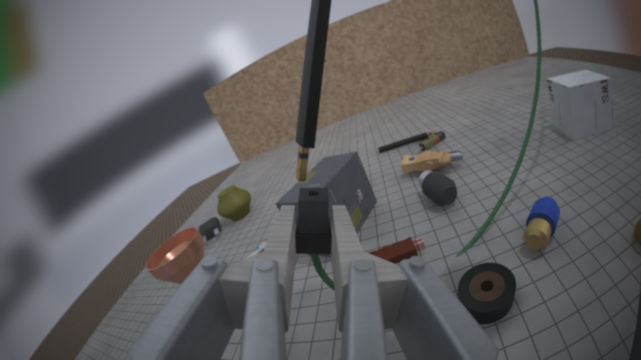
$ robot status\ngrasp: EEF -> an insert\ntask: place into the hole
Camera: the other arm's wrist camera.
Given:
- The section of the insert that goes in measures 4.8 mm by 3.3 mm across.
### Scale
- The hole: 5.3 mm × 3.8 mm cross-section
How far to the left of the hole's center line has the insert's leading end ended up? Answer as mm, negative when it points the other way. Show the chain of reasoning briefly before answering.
Tip at (300, 179), hole at (313, 193)
Gap along the axis ≈ 6.0 mm
Pushed straight in, it lands at (301, 194)
Its miss has a component of 12.4 px left
Scale that way ≈ 2.52 px/mm
Offset = 12.4 / 2.52 = 4.9 mm
So: 4.9
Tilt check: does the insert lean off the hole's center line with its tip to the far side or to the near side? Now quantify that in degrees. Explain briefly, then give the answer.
If it were straight, the insert would be seen about 71° from end-on
It's seen about 72° from end-on
Its tail end leans 72 - 71 = 1° to the far side, so its tip points to the near side
So: 1 deg to the near side
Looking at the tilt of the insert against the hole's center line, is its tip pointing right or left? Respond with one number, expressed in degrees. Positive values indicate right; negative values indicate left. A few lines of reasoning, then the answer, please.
Tip at (300, 179)
50 mm back along its center line: (315, 48)
If it were straight, that would be at (299, 47)
The difference has a component of 15.4 px right
At about 2.79 px/mm, that's 15.4 / 2.79 = 5.5 mm
Its tail end leans asin(5.5 / 50) = 6° that way, so its tip points left
So: -6
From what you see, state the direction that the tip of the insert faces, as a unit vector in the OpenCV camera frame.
[-0.11, 0.95, 0.30]
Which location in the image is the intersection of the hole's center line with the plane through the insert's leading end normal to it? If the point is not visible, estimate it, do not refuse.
(313, 179)
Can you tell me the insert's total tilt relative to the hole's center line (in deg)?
7
